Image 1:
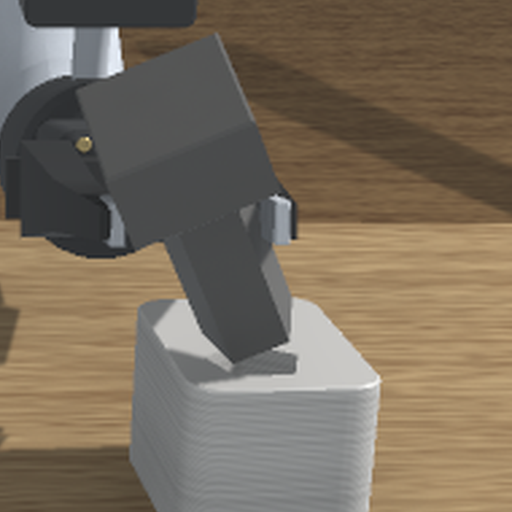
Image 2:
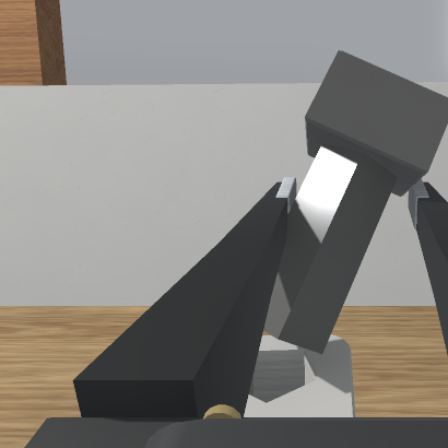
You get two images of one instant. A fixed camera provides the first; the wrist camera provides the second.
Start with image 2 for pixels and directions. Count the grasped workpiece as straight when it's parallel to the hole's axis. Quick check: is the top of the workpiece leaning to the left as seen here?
No.
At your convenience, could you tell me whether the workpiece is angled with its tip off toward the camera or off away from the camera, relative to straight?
Toward
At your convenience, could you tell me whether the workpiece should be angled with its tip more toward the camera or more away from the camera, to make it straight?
Away
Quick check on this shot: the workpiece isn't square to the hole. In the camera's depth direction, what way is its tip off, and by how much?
Toward the camera, 19°
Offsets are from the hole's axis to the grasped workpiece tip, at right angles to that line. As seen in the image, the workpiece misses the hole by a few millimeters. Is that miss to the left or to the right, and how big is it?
To the right, 3 mm
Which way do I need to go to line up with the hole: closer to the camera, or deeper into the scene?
Closer to the camera.
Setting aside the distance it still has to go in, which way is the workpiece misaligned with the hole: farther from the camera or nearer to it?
Farther
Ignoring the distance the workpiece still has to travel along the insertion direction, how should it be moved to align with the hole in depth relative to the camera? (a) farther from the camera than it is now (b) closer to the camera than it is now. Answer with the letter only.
b
